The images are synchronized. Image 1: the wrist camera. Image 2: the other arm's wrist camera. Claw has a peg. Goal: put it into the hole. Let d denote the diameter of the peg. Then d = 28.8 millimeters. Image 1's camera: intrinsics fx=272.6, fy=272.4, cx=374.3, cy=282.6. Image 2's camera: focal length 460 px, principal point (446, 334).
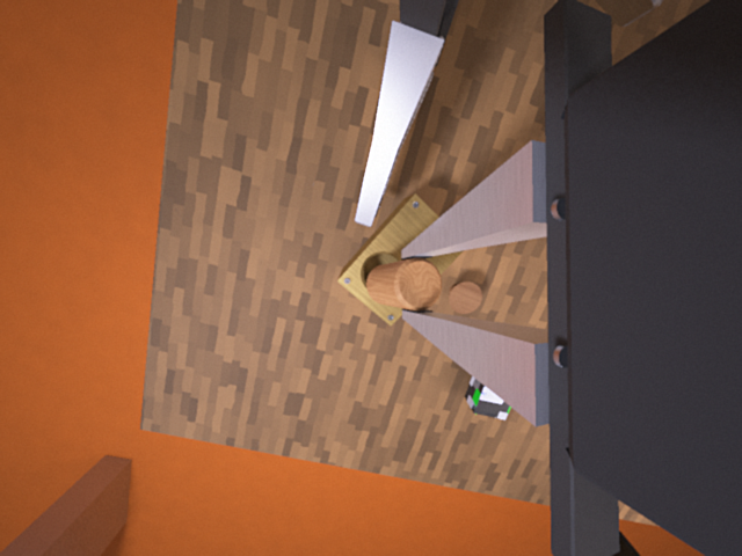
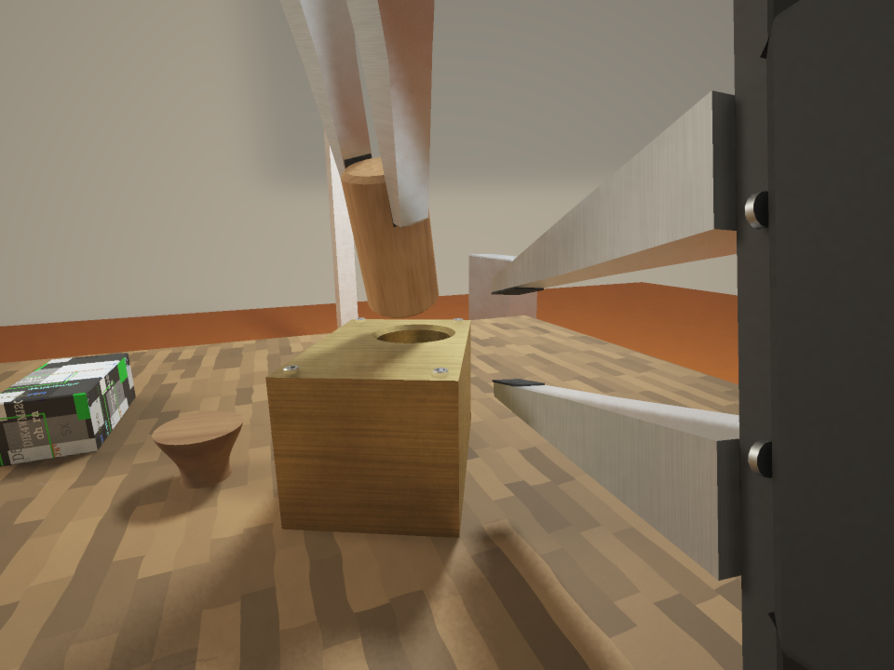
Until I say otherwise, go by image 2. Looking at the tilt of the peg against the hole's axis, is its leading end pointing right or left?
right
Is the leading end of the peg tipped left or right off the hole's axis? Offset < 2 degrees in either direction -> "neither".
right
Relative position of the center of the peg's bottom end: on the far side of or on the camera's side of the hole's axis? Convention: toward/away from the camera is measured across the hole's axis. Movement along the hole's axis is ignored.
far side
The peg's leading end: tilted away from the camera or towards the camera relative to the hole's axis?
away
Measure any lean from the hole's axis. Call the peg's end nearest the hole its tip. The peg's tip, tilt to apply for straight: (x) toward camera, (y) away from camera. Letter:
x
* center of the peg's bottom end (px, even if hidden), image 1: (384, 284)
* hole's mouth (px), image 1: (382, 273)
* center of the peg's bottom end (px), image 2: (404, 301)
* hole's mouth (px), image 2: (413, 332)
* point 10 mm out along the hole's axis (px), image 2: (413, 308)
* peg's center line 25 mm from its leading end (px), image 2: (394, 244)
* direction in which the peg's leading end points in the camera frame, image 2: [0.09, 0.82, 0.57]
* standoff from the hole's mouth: 12.2 mm
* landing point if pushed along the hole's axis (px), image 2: (405, 330)
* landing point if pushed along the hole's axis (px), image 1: (383, 280)
